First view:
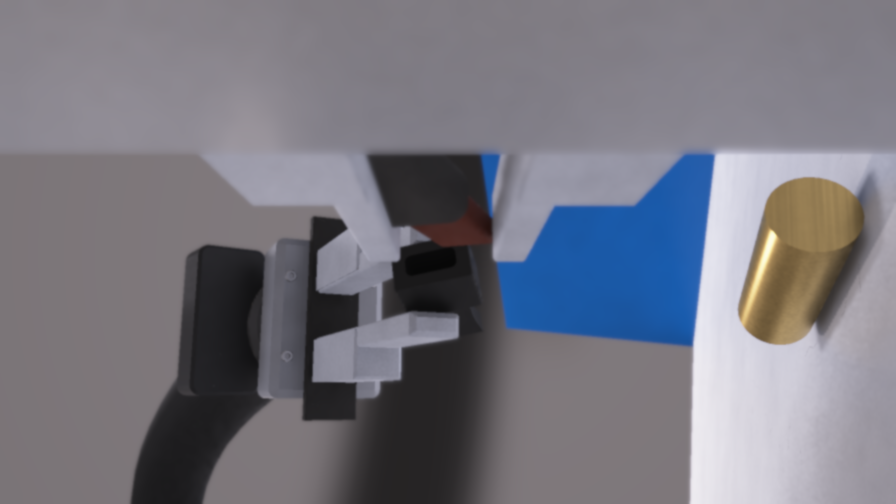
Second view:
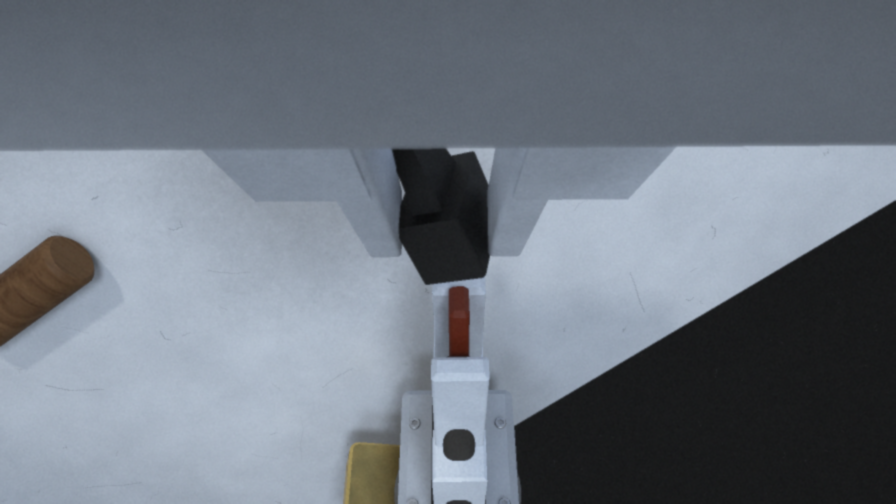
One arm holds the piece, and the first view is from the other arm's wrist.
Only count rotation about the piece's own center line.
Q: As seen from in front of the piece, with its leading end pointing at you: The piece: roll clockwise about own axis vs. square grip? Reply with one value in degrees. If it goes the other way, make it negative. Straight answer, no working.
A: -12

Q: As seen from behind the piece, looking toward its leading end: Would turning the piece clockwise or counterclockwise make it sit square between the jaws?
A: Counterclockwise
